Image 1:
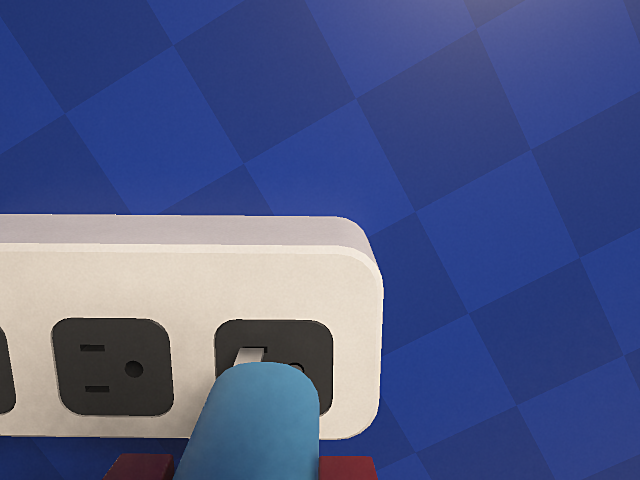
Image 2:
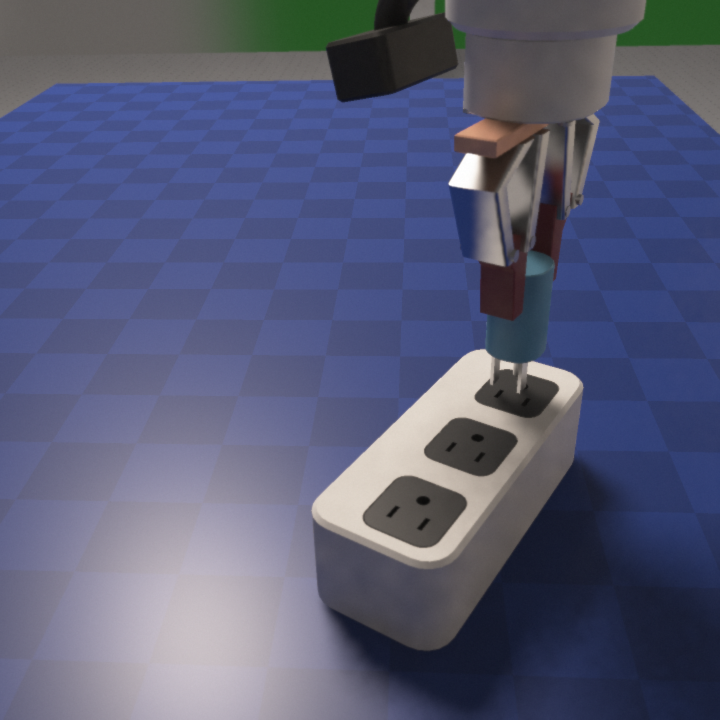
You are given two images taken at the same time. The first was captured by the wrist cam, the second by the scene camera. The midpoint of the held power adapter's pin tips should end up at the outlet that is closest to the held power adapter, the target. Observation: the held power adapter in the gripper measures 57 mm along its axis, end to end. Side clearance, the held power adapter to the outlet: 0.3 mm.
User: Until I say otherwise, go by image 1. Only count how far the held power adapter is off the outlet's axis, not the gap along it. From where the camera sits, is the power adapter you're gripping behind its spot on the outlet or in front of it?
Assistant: In front
